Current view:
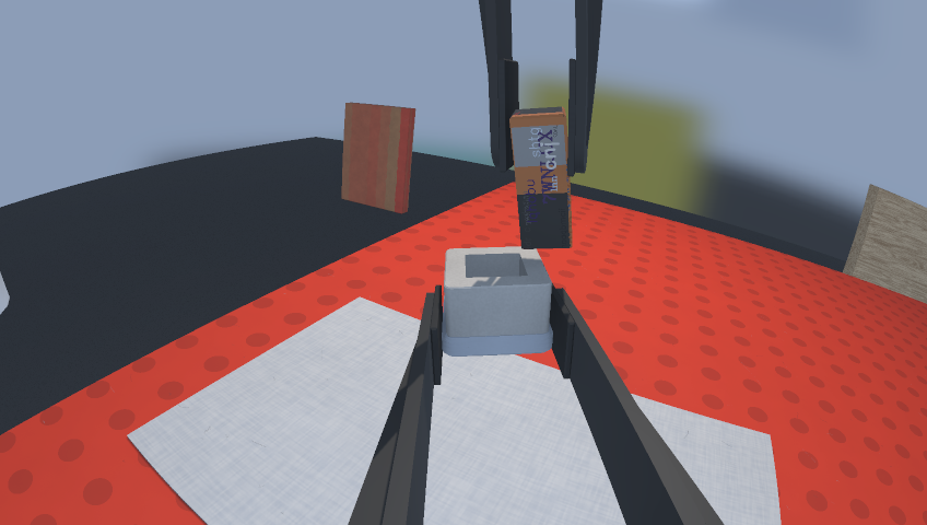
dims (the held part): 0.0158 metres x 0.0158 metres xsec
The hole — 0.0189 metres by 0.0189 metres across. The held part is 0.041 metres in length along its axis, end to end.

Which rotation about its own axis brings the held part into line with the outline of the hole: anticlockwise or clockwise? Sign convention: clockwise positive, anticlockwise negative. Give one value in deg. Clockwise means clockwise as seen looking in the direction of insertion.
-12
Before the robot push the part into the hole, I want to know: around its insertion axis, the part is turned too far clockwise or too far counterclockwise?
Too far clockwise
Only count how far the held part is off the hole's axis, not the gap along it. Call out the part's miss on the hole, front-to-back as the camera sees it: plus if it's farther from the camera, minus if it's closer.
+4 mm
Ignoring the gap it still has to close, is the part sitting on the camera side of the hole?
No
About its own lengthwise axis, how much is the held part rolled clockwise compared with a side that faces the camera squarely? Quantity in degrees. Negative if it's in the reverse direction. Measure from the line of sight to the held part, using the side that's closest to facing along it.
2
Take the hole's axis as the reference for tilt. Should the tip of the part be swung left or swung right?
It should be swung left.
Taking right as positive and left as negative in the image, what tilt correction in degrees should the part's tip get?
-5°
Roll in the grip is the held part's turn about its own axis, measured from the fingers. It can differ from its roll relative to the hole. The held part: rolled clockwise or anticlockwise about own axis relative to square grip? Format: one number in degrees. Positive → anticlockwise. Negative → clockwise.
8
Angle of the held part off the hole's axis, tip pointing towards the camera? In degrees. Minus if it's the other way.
-5
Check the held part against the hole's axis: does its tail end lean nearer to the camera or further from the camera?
Nearer
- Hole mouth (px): (494, 264)
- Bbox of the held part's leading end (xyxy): [523, 229, 570, 249]
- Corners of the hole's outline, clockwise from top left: (464, 254), (519, 252), (527, 275), (465, 277)
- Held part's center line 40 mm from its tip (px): (538, 114)
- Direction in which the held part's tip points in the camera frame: [0.13, 0.88, 0.45]
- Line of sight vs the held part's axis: 65°
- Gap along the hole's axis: 8 mm
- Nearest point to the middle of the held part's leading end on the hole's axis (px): (494, 241)
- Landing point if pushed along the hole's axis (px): (546, 261)
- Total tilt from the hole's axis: 7°
